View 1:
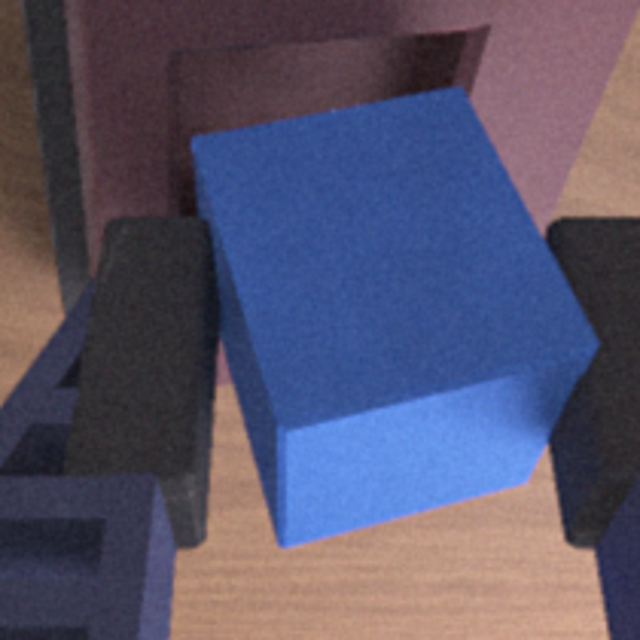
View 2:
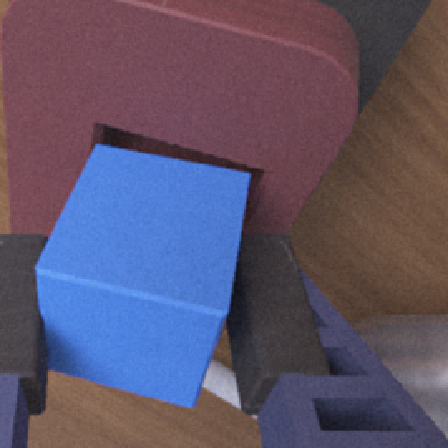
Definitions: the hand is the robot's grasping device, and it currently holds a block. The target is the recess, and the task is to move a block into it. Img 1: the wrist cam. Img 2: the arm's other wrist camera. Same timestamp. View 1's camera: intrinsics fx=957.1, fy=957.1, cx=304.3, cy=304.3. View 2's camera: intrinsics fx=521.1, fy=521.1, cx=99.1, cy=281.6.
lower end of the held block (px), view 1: x=322, y=198
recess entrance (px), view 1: x=317, y=166
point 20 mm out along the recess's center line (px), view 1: x=396, y=343
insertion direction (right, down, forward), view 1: [-0.29, -0.75, 0.60]
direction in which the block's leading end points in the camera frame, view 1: [-0.28, -0.80, 0.53]
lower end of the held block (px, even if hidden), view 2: x=163, y=214
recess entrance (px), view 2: x=164, y=209
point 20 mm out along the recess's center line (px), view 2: x=133, y=310
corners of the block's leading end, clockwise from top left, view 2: x=100, y=146, x=245, y=173, x=216, y=273, x=97, y=247
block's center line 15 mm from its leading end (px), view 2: x=141, y=284
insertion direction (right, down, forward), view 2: [0.29, -0.78, 0.56]
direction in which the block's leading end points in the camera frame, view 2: [0.28, -0.73, 0.63]
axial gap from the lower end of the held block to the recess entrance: 2 mm
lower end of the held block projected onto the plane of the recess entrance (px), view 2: x=166, y=203
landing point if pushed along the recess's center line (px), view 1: x=314, y=179
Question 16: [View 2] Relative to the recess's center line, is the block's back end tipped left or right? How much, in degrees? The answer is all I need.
0°
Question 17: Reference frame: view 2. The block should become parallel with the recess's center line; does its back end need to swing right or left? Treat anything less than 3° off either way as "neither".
neither
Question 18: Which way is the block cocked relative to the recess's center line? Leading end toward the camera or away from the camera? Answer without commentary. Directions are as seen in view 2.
away
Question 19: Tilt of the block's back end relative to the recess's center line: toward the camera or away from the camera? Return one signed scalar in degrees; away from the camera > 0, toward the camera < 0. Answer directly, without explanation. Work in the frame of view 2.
-5
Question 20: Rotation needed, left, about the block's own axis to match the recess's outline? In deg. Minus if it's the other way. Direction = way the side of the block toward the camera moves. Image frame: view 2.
-7
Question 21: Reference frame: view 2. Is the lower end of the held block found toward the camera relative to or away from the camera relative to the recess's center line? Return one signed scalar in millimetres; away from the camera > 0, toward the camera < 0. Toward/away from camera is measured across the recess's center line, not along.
-1
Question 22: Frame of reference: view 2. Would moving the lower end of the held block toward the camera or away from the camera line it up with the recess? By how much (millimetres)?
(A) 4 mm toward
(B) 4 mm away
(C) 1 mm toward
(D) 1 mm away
D
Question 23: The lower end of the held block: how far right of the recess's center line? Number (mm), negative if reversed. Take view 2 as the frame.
0
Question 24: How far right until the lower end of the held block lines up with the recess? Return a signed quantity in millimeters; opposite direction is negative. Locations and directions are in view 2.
0
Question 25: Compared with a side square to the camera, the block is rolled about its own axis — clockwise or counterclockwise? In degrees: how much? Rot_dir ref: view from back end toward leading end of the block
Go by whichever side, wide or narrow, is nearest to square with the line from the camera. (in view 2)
6° counterclockwise
